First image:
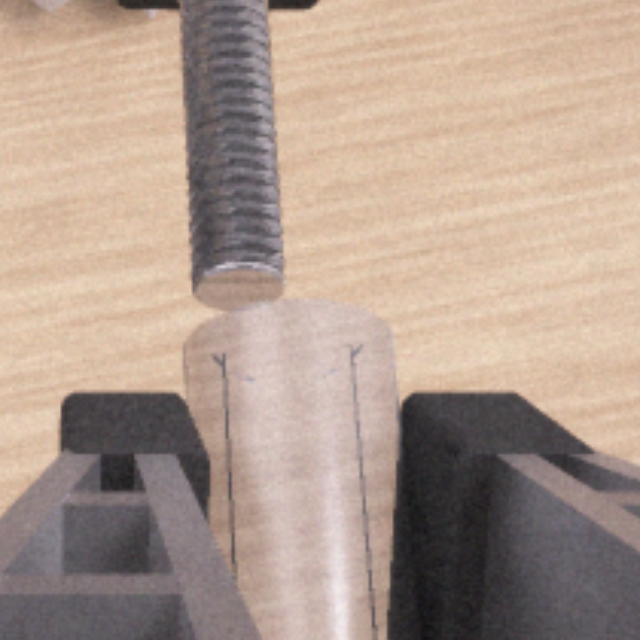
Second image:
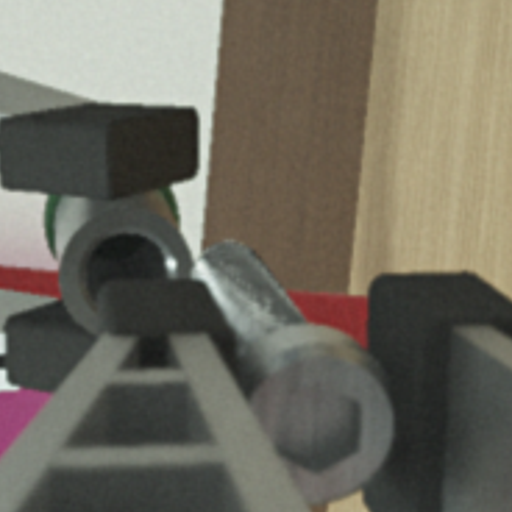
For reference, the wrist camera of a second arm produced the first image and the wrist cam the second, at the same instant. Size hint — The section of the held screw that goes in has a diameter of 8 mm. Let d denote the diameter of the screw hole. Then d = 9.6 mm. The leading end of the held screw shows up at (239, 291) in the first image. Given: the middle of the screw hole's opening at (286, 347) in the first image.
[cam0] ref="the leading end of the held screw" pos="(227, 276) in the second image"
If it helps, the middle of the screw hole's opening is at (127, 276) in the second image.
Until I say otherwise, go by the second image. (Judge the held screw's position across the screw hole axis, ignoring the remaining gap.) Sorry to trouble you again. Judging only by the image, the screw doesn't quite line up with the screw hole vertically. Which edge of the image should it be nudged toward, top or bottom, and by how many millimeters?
Bottom, 2 mm
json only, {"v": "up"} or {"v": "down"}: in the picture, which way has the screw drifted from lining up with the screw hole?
{"v": "up"}
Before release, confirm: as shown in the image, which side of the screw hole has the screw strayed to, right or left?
Right
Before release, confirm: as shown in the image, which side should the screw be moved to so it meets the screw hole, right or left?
Left
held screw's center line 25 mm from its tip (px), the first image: (225, 39)
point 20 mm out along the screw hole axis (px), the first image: (271, 119)
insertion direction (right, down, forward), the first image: [0.00, 0.93, -0.37]
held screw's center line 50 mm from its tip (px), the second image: (310, 415)
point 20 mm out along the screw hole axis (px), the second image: (138, 317)
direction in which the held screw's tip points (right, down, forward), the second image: [-0.01, -0.27, 0.96]
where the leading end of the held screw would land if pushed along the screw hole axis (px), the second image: (216, 257)
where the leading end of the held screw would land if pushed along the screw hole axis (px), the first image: (245, 404)
